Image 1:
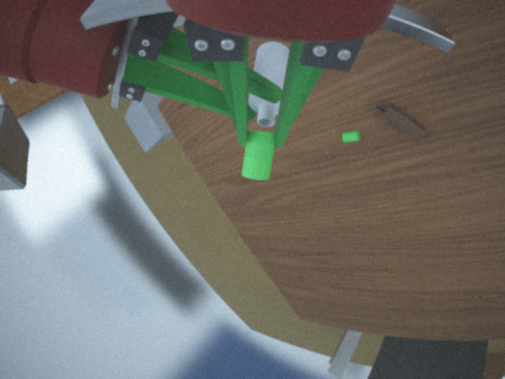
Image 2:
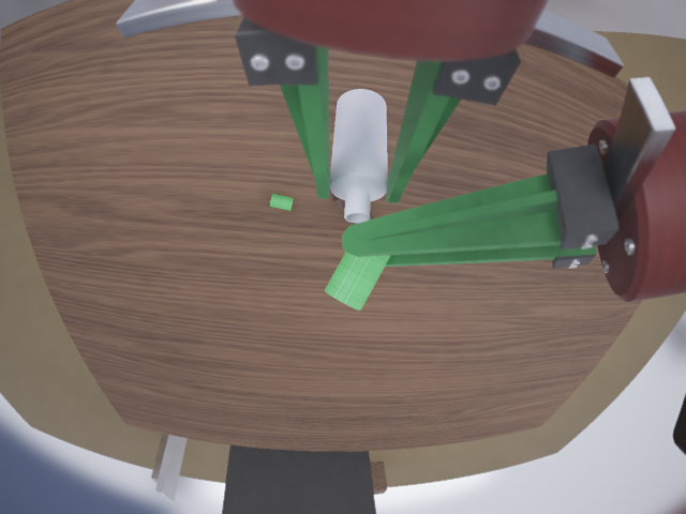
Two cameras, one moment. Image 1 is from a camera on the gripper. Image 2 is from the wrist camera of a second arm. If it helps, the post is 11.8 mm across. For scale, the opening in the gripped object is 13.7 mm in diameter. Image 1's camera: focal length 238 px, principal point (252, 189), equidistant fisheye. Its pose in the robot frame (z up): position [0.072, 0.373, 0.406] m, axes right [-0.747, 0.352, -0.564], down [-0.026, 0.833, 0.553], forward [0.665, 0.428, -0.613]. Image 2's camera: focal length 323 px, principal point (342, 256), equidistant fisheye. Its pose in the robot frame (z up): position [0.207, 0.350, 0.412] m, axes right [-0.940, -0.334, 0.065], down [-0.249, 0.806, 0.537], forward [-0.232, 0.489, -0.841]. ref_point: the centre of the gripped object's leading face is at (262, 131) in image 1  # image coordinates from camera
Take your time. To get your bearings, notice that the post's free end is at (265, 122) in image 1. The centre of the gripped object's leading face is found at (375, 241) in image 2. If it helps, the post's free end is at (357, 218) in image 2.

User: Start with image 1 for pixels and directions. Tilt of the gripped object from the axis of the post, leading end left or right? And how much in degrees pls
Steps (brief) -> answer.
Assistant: Leading end at (262, 131)
20 mm back along its center line: (257, 163)
If it were straight, that would be at (258, 161)
The difference has a component of 1.2 px left
At about 1.64 px/mm, that's 1.2 / 1.64 = 0.7 mm
Its tail end leans asin(0.7 / 20) = 2° that way, so its leading end points right
=> 2 degrees right
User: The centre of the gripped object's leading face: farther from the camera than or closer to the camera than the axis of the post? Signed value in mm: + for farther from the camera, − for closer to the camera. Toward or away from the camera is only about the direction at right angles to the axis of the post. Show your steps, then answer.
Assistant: Image 1: leading end at (262, 131), post at (265, 122)
Image 2: leading end at (375, 241), post at (357, 218)
Let g be the gap along the axis, d the offset away from image 1's camera, and s the offset to the right in image 1
s ≈ -1.6 mm
In image 1 it looks 6.0 mm out along the axis: 0.85 g + 0.53 d = 6.0
In image 2 it looks 8.1 mm across the axis (right is positive): -0.86 d + 0.51 s = 8.1
Solving: g = 13.5 mm, d = -10.4 mm
=> -10.4
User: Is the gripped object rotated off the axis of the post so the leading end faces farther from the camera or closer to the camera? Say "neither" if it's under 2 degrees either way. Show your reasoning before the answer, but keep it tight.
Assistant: If it were straight, the gripped object would be seen about 60° from end-on
It's seen about 90° from end-on
Its tail end leans 90 - 60 = 30° farther from the camera, so its leading end points closer to the camera
=> closer
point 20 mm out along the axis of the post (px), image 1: (262, 148)
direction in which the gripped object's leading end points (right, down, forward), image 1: [0.15, -0.96, -0.24]
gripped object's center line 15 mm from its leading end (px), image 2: (358, 272)
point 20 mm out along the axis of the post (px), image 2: (355, 259)
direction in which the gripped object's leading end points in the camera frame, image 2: [0.48, -0.87, 0.03]
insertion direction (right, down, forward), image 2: [0.06, -0.95, 0.30]
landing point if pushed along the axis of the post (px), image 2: (375, 212)
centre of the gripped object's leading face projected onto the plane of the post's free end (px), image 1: (264, 113)
